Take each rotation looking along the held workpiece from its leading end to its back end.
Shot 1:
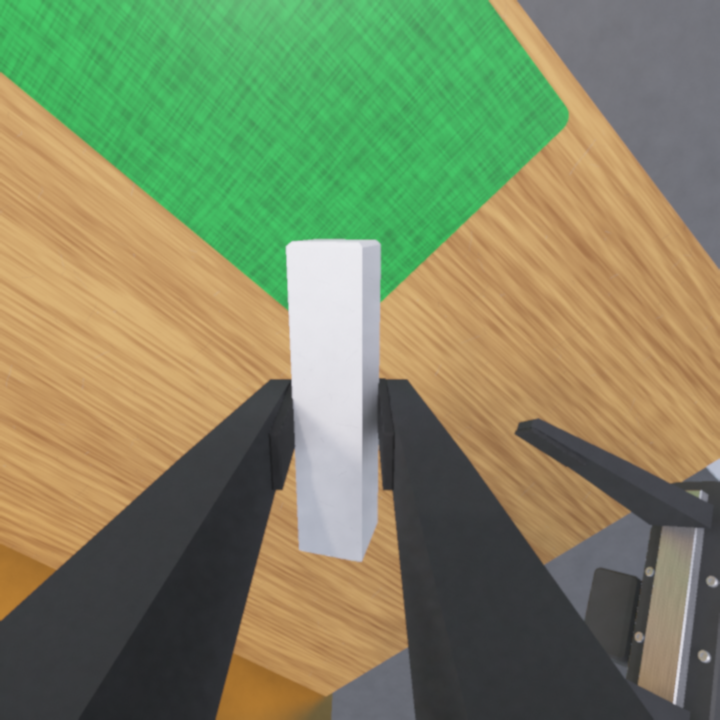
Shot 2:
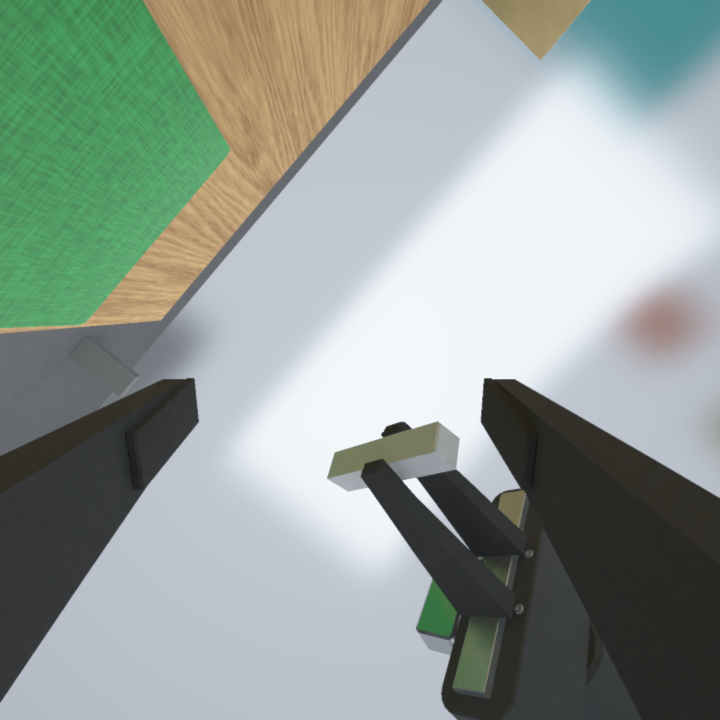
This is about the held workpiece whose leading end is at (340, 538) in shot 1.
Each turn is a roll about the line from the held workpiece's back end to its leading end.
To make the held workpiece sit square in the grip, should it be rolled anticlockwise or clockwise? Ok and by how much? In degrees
Clockwise, 15 degrees

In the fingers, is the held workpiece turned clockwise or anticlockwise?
Anticlockwise
